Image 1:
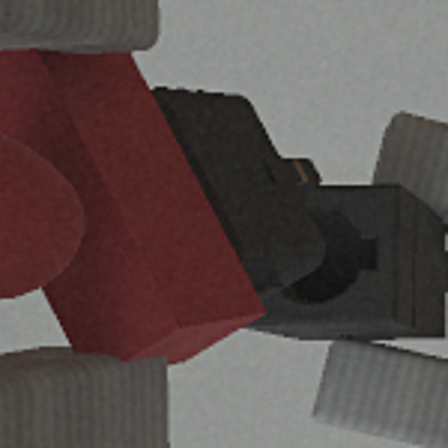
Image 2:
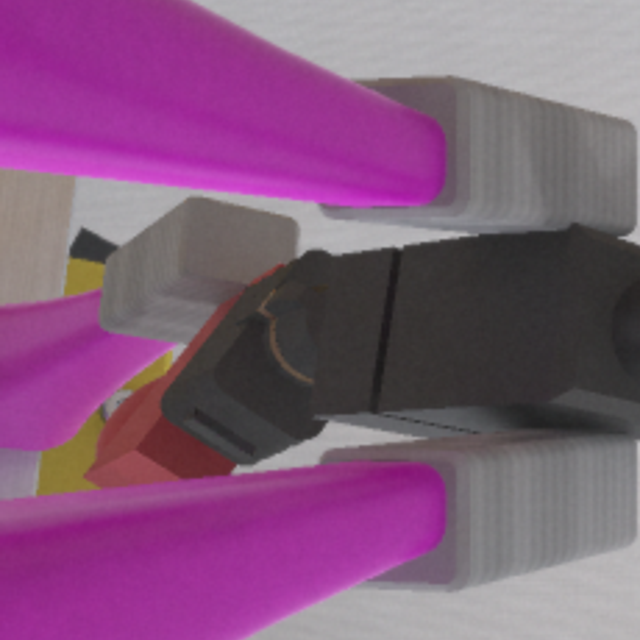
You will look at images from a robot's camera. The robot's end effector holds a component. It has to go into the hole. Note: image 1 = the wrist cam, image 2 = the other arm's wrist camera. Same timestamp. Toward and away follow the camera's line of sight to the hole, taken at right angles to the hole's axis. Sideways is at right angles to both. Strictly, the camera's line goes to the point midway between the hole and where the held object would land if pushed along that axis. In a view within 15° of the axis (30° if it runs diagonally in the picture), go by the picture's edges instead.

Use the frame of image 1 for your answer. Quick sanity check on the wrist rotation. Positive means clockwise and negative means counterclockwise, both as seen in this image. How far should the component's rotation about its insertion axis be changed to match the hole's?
28.2°

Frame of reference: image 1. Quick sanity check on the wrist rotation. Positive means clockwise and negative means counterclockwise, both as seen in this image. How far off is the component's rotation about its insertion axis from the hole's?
-28.2°

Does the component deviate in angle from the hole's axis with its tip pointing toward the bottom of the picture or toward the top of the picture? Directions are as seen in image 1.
Up

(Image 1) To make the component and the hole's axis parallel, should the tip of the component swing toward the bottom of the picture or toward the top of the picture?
Down

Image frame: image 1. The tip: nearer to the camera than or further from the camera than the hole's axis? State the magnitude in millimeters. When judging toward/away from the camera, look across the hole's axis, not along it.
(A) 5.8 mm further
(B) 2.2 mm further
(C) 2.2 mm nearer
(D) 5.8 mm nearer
B

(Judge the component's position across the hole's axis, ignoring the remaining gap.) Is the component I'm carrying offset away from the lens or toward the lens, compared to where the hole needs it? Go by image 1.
It's offset away from the lens.

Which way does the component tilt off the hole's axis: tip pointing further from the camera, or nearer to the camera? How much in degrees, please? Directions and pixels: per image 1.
Nearer, 6.4°
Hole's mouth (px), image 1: (314, 253)
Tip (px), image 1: (274, 200)
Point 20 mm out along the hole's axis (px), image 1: (241, 222)
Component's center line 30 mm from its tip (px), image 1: (32, 208)
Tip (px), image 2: (345, 324)
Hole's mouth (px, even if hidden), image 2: (403, 355)
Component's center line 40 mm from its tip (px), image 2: (135, 436)
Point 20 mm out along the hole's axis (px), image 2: (232, 371)
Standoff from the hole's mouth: 8.5 mm
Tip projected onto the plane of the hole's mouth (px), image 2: (421, 316)
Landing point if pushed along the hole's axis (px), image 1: (302, 215)
